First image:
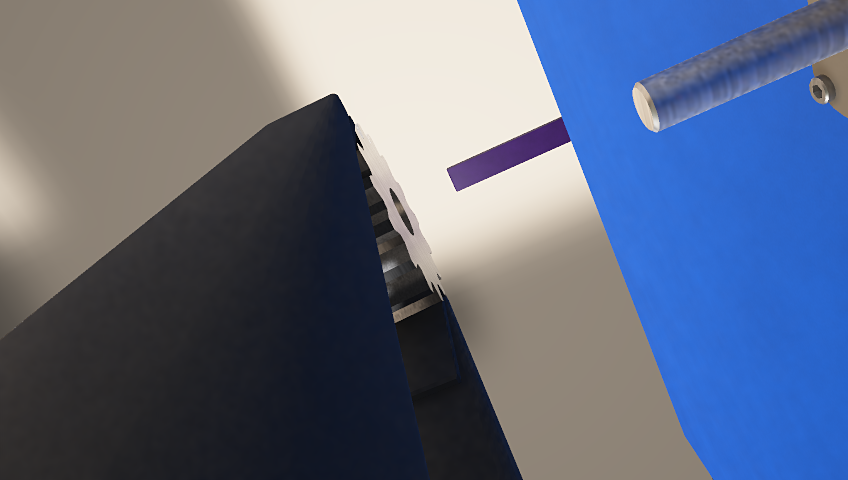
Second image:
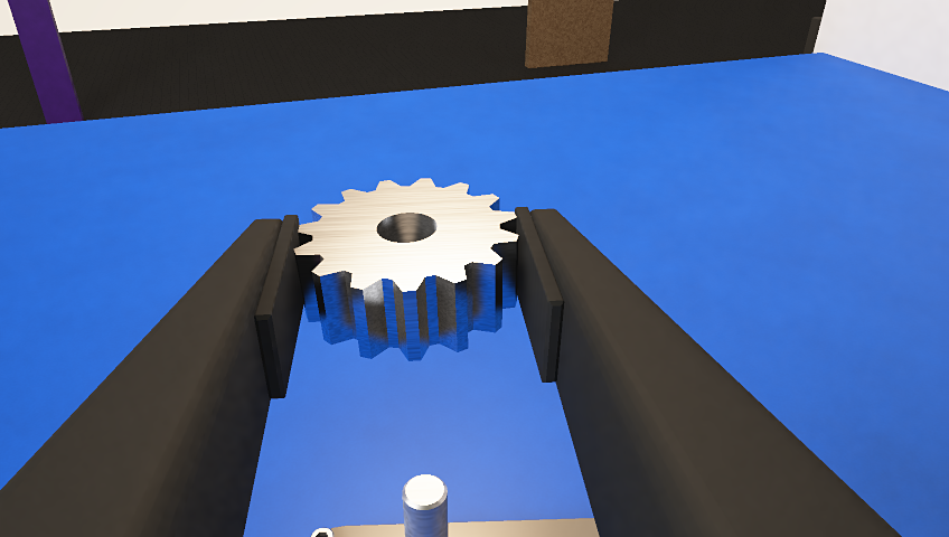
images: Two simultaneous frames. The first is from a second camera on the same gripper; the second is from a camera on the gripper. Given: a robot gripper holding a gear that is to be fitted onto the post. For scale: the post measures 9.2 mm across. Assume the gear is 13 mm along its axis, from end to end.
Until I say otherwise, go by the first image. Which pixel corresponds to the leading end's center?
(401, 211)

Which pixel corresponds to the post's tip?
(642, 109)

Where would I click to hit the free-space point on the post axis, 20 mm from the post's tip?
(533, 157)

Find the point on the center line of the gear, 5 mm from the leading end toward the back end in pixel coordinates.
(378, 223)

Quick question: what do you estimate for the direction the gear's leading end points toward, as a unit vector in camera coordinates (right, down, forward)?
[0.89, -0.44, -0.11]

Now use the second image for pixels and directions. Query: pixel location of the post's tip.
(424, 489)

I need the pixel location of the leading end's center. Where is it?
(412, 291)

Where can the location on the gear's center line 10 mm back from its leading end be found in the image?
(408, 242)

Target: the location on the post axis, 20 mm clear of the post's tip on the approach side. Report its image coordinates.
(421, 415)

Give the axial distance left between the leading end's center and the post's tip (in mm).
45.6 mm

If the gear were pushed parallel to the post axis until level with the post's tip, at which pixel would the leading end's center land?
(420, 477)

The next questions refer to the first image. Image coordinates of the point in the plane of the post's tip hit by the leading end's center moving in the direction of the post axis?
(636, 107)

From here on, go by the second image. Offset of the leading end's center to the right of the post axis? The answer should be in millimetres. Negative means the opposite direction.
-0.9

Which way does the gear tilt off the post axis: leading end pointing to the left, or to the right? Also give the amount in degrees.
right, 2°

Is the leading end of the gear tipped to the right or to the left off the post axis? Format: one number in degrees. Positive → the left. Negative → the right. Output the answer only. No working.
-2

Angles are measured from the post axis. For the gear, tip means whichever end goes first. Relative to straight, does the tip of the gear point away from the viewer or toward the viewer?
away

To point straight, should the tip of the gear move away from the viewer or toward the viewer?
toward

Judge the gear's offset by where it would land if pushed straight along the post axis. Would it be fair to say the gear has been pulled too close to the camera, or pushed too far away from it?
pushed

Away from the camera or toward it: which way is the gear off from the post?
away
